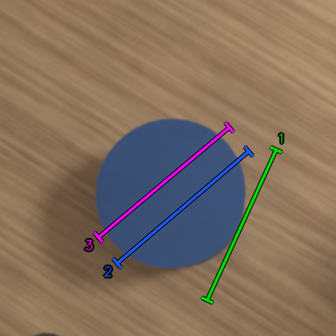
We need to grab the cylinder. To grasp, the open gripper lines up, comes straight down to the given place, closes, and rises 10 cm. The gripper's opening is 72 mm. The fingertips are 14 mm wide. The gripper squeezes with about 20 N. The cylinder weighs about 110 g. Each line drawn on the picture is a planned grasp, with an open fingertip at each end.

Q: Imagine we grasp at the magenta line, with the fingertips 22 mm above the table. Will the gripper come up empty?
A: No
